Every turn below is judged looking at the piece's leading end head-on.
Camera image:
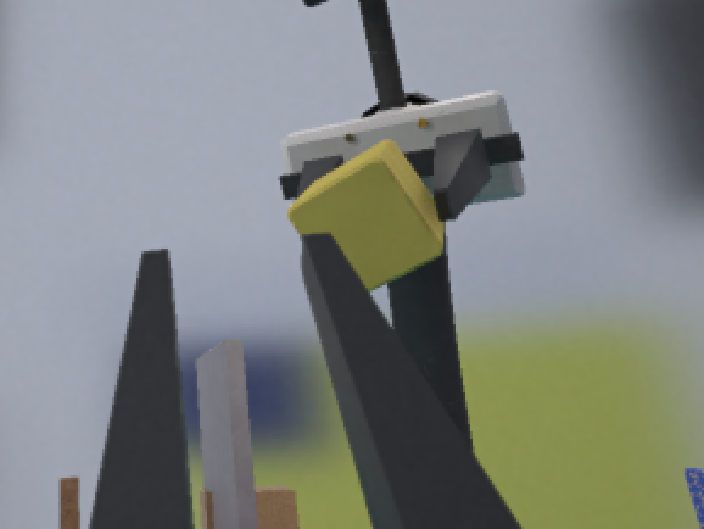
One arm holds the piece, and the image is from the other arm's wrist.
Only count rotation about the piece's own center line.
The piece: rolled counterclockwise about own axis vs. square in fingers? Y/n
Yes
